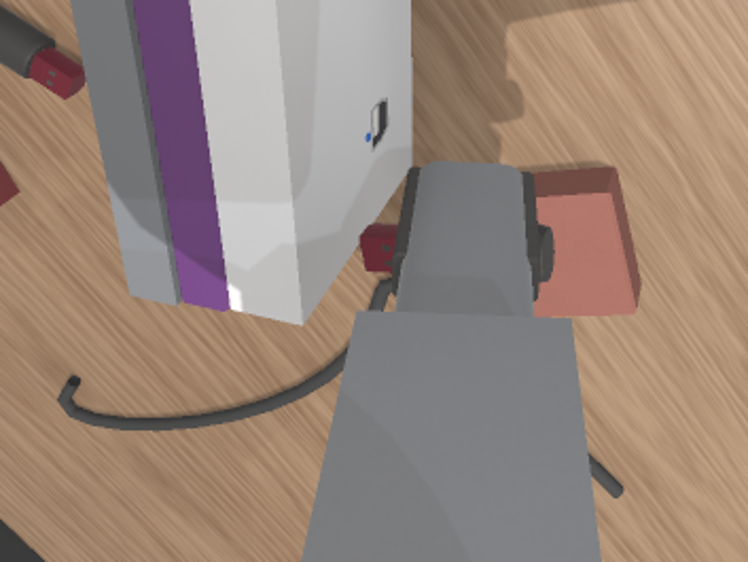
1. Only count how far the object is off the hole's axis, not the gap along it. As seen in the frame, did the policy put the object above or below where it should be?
Below
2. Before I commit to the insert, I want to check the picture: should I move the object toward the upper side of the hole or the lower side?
Move it toward the upper side in the picture.
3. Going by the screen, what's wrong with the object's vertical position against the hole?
It's low
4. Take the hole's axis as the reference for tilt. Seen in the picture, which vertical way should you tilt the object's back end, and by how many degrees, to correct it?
Down, 8°
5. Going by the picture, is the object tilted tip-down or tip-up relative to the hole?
tip-down
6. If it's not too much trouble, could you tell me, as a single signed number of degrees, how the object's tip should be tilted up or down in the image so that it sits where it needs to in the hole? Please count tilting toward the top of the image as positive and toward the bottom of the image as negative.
+8°
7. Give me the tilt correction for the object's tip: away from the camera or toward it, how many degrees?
Toward the camera, 7°
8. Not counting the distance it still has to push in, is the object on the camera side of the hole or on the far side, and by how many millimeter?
On the camera side, 7.5 mm.
